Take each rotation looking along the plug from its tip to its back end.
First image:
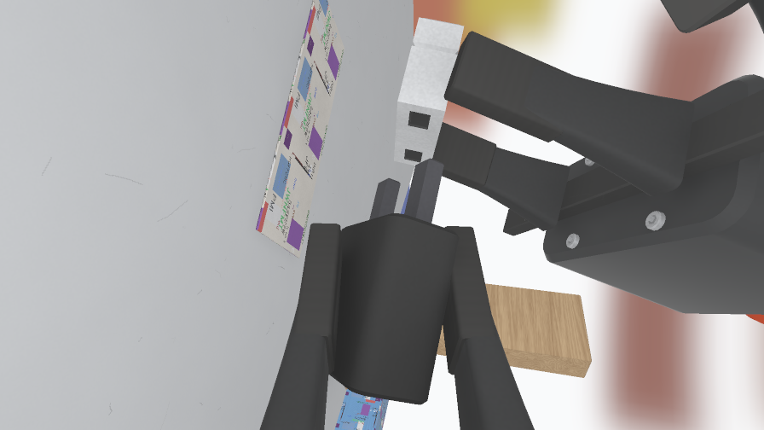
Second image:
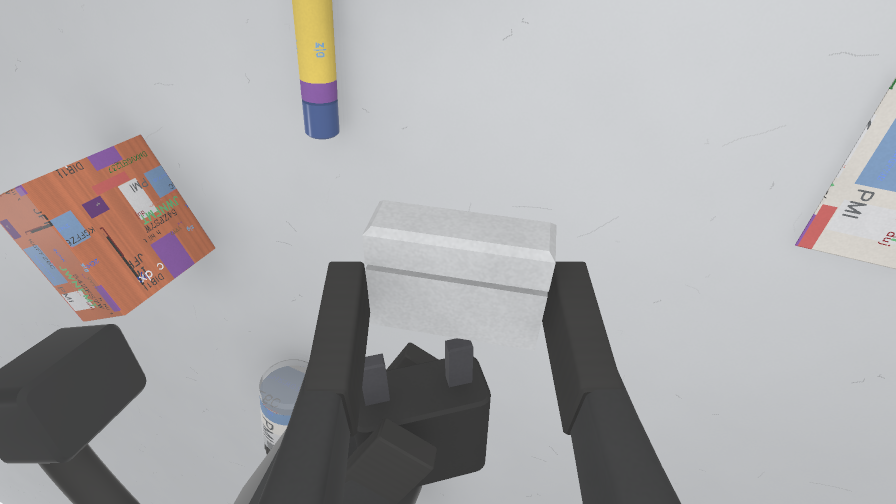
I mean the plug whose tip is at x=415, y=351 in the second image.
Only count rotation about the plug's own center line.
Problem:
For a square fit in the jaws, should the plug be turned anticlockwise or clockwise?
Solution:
clockwise
